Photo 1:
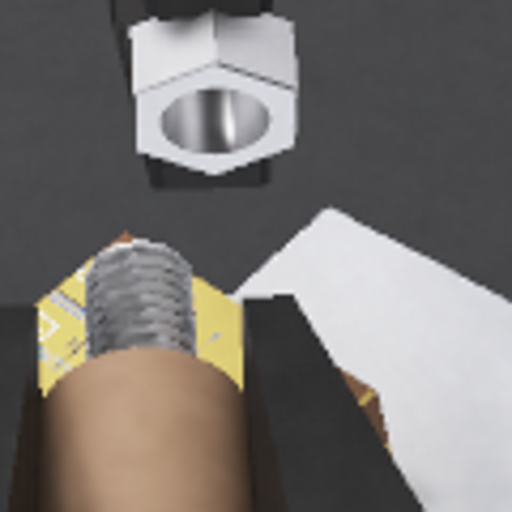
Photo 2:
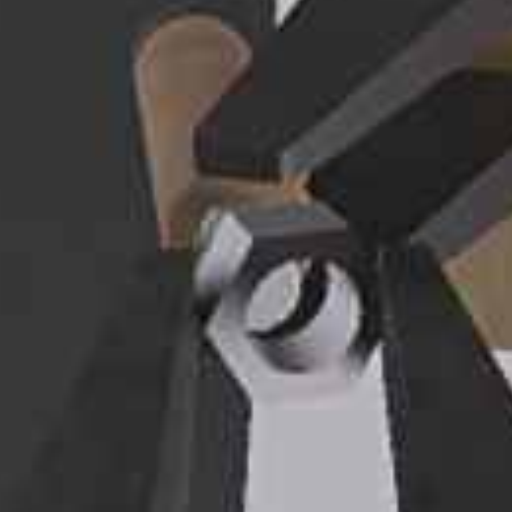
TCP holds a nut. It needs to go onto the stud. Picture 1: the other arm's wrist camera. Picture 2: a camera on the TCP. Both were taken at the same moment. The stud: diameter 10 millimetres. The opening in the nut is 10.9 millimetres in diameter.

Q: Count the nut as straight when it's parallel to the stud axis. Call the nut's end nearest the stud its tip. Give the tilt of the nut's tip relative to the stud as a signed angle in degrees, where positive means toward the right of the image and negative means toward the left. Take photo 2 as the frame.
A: -10.4°
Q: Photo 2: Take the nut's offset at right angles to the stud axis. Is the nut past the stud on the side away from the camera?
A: No
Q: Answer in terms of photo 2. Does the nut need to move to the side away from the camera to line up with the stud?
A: Yes
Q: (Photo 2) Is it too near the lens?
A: Yes
